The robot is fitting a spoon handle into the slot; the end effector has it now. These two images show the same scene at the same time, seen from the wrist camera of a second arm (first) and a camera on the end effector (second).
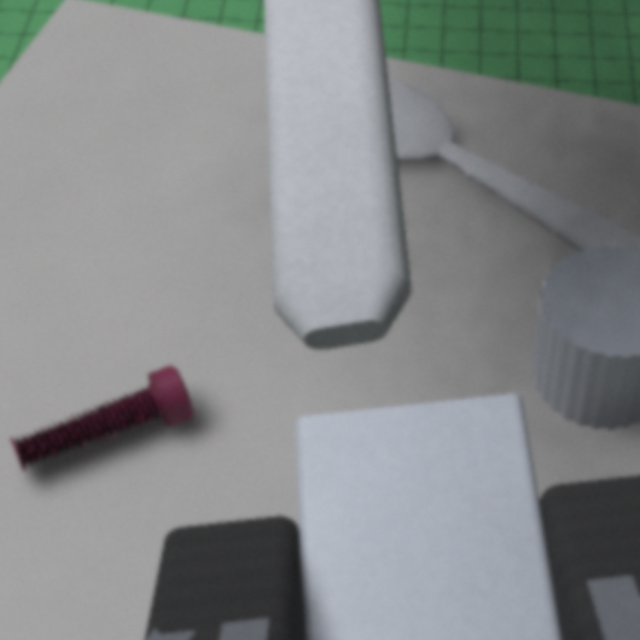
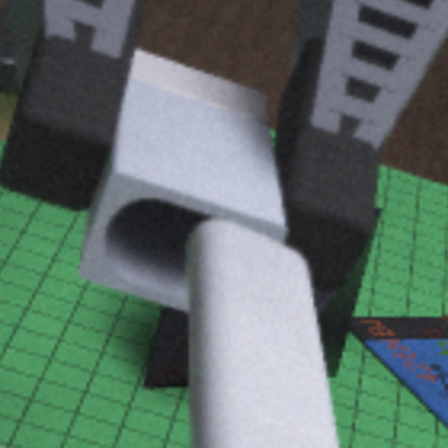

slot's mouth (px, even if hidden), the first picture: (412, 442)
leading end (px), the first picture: (345, 335)
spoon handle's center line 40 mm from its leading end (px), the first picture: (323, 24)
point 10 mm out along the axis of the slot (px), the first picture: (402, 347)
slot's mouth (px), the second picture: (182, 252)
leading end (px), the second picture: (246, 246)
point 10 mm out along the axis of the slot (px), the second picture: (182, 288)
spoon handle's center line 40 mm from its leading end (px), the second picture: (263, 421)
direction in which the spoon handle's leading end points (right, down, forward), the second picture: [-0.11, -0.44, 0.89]
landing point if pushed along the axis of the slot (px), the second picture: (243, 218)
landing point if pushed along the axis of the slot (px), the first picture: (351, 415)
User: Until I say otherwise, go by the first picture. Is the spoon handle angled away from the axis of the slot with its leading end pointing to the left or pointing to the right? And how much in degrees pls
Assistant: 0 degrees
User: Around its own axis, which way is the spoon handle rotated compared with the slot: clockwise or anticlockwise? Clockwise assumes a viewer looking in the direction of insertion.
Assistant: clockwise
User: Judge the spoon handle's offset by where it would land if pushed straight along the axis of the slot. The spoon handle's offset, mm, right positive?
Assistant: -5 mm
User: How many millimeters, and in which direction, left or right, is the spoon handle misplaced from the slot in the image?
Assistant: 5 mm, left
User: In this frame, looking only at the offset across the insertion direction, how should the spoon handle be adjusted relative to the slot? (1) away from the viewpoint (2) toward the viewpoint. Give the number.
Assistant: 1
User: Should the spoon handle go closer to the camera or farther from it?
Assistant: Farther
